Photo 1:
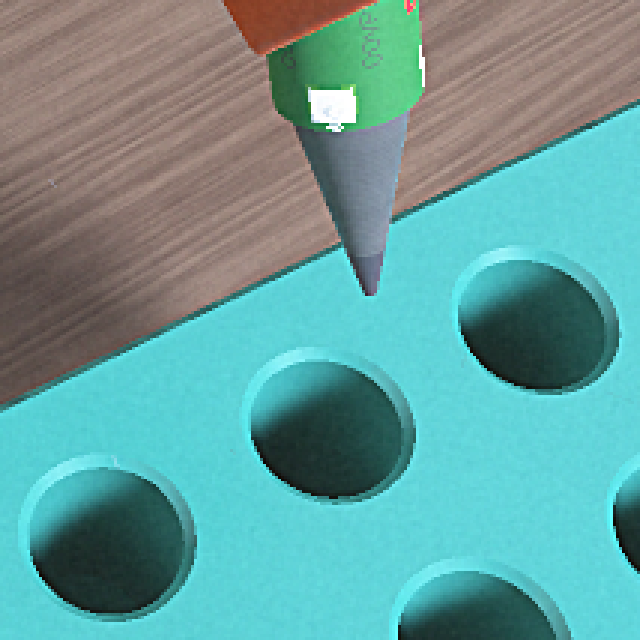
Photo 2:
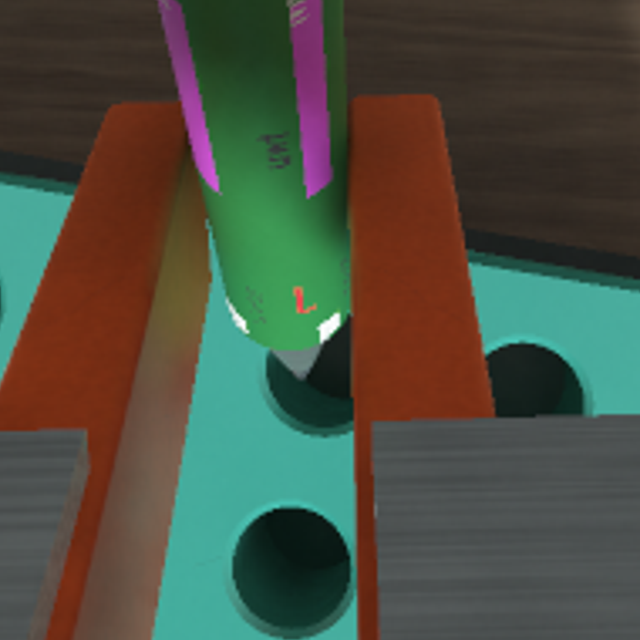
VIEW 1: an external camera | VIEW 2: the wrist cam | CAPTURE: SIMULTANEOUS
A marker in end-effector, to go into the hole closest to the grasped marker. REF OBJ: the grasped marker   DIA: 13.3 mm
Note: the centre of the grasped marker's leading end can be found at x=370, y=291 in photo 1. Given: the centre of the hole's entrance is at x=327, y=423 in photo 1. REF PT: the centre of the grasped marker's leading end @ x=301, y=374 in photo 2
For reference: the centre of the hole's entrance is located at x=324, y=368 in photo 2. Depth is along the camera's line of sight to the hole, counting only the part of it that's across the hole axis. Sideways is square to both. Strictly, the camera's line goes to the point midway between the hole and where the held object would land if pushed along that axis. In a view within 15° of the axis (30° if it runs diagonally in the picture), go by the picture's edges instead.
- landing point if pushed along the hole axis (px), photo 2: x=323, y=354
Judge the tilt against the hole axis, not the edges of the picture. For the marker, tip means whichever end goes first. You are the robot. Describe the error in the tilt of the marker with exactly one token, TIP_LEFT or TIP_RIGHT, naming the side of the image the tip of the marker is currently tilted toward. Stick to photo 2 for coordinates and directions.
TIP_LEFT
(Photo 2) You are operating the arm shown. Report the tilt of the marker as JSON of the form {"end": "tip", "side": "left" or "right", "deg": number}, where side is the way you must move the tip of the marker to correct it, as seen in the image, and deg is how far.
{"end": "tip", "side": "right", "deg": 3}
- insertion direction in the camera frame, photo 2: [0.09, 0.07, 0.99]
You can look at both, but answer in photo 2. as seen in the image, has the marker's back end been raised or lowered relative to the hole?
it's been raised.
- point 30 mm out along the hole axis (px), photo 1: x=390, y=292
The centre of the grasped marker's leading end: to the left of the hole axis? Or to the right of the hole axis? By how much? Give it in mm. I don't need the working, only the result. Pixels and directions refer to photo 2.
left, 0.1 mm
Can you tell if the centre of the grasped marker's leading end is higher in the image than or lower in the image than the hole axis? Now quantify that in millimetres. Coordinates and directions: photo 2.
higher, 1.9 mm
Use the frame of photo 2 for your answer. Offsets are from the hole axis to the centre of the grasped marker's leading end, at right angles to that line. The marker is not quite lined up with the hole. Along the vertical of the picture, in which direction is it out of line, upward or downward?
Upward
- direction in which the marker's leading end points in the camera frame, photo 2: [0.03, 0.52, 0.86]
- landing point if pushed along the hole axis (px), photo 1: x=315, y=411
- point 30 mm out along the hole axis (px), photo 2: x=299, y=392
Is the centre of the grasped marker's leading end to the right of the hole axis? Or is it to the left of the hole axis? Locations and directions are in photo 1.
left
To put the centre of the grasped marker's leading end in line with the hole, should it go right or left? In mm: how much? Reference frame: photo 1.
right, 1.8 mm
